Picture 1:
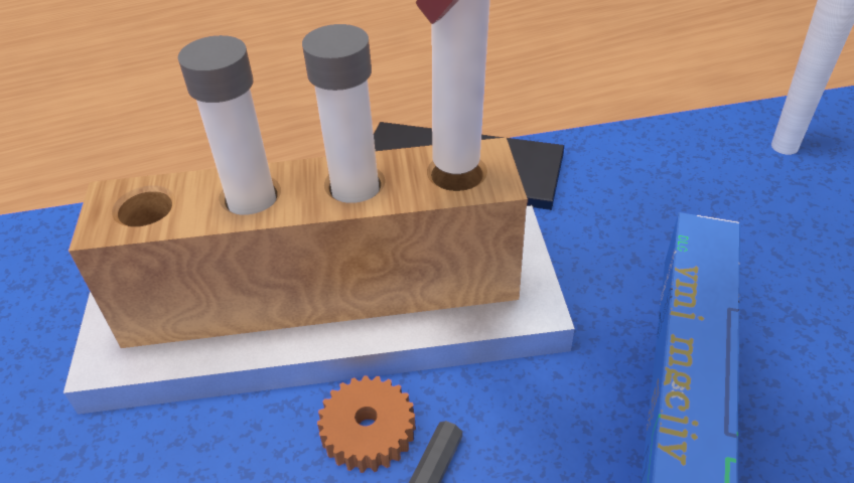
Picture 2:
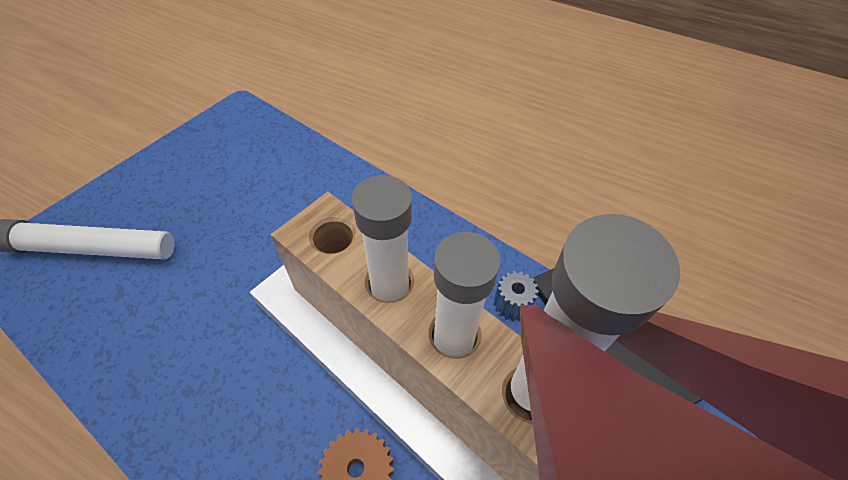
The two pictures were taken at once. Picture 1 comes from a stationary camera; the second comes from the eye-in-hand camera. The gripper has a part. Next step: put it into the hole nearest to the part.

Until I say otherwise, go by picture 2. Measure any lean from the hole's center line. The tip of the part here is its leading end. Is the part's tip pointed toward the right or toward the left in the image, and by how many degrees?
Toward the right, 4°
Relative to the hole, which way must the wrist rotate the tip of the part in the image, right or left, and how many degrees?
Left, 4 degrees
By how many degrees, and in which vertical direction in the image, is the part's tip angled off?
5° up
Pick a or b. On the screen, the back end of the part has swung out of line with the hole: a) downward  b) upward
a
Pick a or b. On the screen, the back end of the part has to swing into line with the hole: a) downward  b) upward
b
